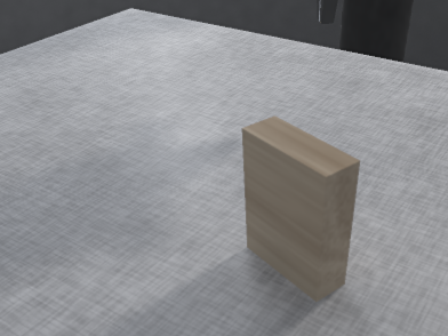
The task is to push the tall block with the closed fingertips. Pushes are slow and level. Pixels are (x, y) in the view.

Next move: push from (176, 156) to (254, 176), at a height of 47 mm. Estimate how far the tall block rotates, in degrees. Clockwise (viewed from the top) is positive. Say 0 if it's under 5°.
0
